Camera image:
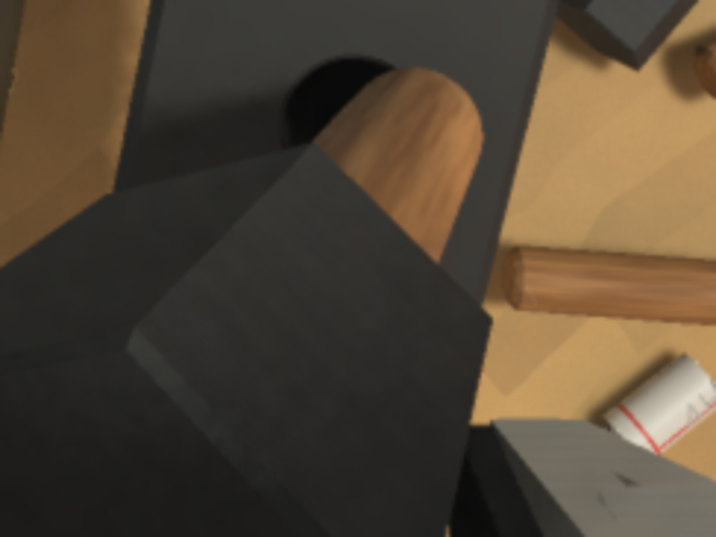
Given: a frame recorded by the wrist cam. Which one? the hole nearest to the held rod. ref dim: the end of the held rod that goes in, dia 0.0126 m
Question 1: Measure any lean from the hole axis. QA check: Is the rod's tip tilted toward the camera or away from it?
The tip is tilted 10° away from the camera.
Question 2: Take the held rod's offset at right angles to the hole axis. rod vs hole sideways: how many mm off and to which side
6 mm, right
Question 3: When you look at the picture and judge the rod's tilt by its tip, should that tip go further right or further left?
The tip should go further left.
